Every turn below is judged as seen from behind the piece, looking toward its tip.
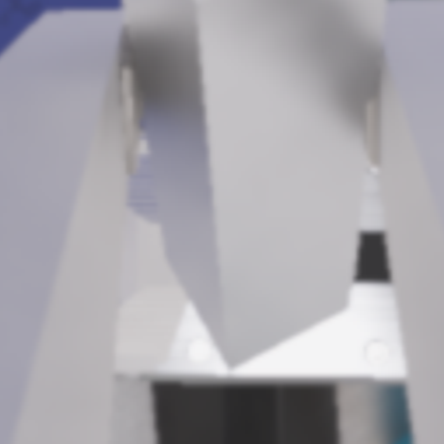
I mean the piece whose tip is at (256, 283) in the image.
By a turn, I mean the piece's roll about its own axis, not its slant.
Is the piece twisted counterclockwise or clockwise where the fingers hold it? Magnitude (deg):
Counterclockwise, 27°

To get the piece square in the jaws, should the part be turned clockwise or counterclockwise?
Clockwise
